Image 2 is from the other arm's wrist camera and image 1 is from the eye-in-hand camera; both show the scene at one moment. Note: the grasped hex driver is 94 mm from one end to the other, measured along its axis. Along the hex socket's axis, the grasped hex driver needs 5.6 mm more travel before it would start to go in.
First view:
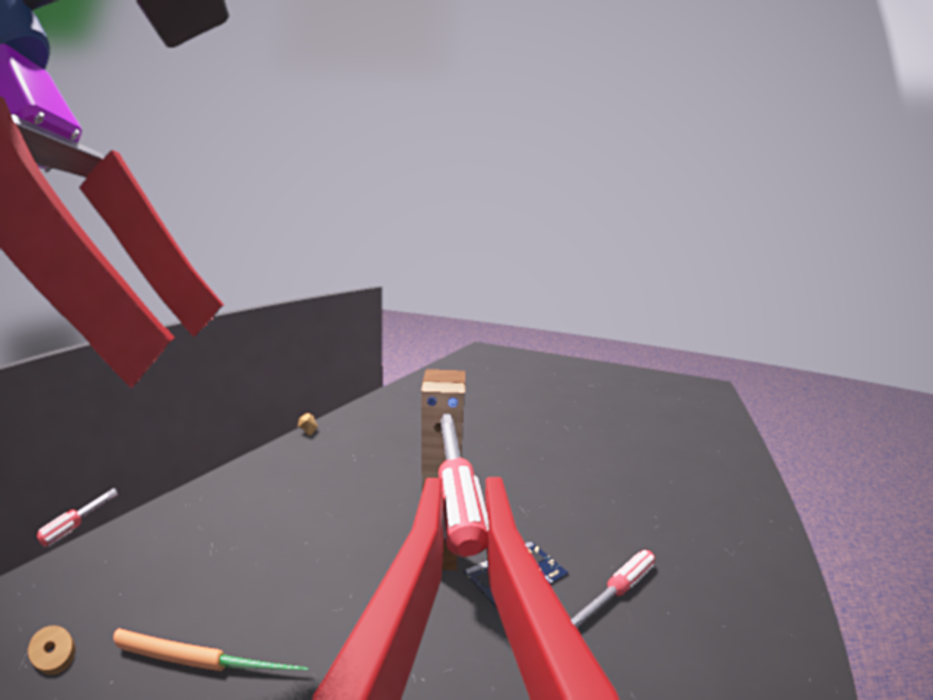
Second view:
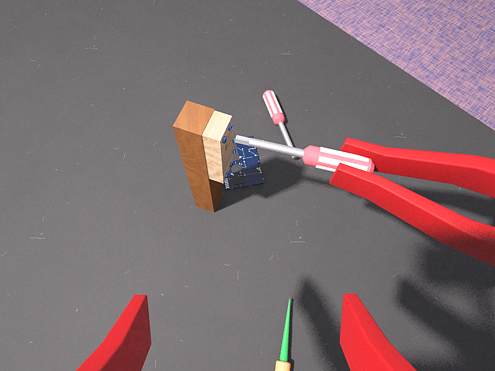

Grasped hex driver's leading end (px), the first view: (447, 419)
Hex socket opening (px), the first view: (439, 427)
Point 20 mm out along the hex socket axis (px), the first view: (436, 445)
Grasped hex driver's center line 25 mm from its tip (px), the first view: (450, 442)
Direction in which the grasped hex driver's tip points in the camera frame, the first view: [-0.11, -0.26, 0.96]
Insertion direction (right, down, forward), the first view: [-0.01, -0.26, 0.97]
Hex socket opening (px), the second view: (226, 146)
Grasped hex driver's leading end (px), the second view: (235, 138)
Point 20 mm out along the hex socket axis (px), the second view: (252, 155)
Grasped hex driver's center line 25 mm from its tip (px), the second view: (271, 146)
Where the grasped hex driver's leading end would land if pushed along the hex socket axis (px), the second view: (228, 136)
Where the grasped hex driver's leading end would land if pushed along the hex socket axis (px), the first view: (447, 415)

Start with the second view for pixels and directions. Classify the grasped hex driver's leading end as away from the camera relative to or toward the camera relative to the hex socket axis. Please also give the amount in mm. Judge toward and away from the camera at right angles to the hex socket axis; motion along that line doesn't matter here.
Toward, 4.4 mm

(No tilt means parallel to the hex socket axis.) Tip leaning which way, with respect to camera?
Toward the camera.

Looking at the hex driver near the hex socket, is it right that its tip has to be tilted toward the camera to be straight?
No

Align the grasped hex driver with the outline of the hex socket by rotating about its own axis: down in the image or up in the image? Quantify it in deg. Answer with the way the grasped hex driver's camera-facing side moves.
Hard to tell from this view: probably between 9.0° up and 23.0° down. I'd look again from closer, or from another side.

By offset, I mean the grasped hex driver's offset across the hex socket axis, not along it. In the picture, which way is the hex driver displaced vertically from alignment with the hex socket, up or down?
Up

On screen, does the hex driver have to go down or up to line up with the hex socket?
Down

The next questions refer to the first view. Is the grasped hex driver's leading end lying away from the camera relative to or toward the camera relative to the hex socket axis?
Toward

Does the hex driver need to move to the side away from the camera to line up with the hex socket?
Yes
